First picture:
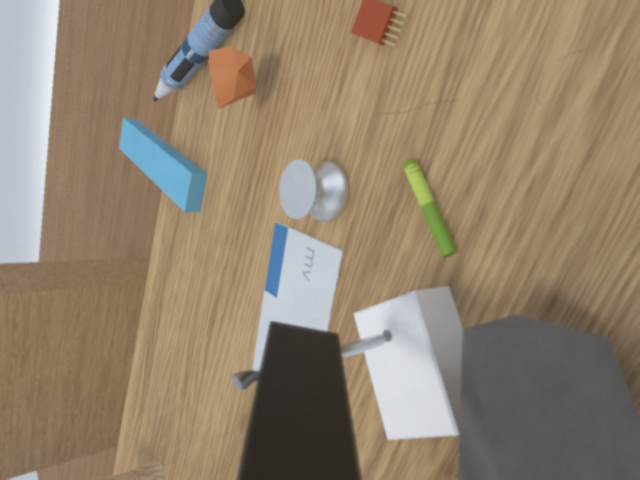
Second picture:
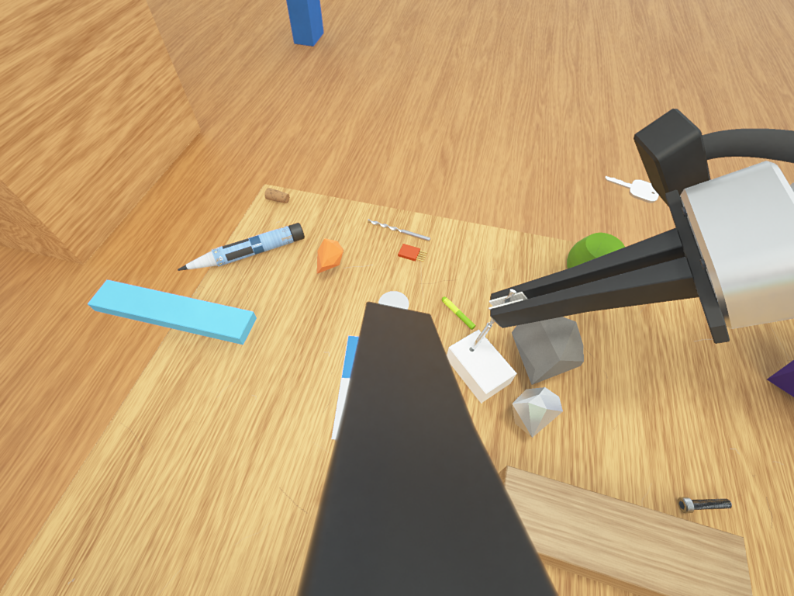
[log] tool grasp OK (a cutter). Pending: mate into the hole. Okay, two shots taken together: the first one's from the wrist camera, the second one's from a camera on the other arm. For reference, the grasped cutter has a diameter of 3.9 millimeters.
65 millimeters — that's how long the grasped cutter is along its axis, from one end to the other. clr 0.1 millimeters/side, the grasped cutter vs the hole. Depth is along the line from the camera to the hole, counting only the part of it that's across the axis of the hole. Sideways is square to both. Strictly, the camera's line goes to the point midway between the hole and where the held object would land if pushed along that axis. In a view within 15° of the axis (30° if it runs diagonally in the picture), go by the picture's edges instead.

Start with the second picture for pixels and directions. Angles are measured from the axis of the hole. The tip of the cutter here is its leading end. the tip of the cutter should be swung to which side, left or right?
right
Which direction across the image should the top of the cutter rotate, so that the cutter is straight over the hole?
Left
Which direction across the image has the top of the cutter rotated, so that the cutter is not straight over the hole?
Right
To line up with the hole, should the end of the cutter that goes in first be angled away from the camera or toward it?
away
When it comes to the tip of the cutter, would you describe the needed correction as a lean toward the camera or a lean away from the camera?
Away
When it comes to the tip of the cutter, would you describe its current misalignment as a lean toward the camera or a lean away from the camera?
Toward
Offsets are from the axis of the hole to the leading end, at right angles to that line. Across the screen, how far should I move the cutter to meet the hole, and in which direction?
0.9 mm to the left
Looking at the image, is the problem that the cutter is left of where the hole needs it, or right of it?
It's right of it.
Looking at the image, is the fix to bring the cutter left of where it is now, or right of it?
The fix is to bring it left.
